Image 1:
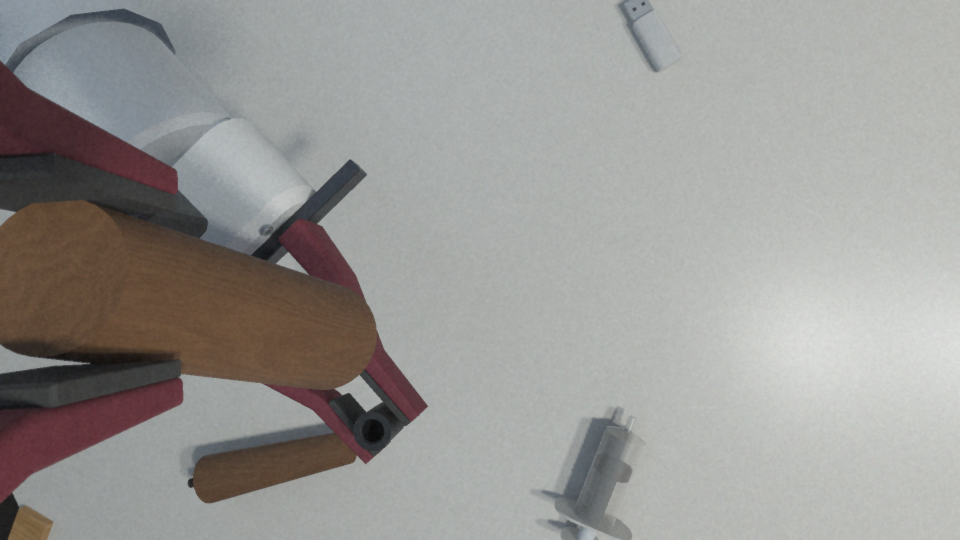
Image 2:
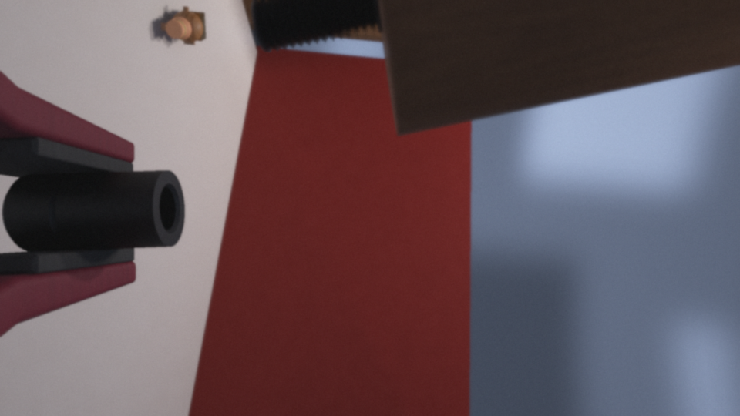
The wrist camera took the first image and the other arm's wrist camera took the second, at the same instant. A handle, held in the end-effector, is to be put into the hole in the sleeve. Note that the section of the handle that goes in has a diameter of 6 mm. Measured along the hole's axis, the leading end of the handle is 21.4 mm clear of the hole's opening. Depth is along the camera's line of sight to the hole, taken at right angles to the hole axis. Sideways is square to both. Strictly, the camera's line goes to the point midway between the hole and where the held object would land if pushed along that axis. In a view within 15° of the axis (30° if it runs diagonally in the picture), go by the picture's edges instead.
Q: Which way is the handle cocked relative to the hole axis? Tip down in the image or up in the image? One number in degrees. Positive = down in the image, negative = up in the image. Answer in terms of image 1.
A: 7

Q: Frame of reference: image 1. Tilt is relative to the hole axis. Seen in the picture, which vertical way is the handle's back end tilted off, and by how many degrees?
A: Up, 7°

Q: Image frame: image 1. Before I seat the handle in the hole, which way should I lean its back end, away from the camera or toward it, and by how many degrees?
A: Away from the camera, by 4 degrees.

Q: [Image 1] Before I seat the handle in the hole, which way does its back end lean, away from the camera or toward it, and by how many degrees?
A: Toward the camera, by 4 degrees.
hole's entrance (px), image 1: (372, 431)
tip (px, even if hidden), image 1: (340, 339)
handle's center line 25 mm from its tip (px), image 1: (311, 333)
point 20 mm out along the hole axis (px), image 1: (353, 446)
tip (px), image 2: (259, 26)
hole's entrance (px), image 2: (170, 208)
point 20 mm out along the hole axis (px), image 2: (288, 204)
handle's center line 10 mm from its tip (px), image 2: (344, 11)
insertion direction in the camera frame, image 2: [-1.00, 0.03, -0.02]
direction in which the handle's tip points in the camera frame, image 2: [-0.99, 0.14, 0.06]
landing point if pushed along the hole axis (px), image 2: (73, 31)
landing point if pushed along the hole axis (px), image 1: (361, 335)
